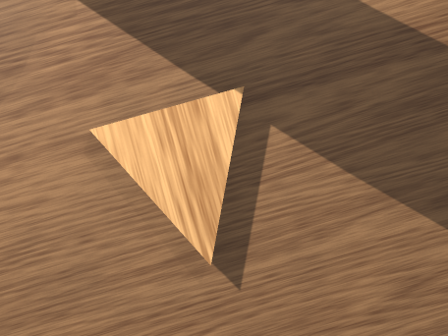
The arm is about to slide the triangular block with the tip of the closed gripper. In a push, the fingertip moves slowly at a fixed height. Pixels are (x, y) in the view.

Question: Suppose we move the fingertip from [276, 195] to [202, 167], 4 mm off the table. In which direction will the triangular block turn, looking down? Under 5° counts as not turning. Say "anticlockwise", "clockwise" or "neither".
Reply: neither
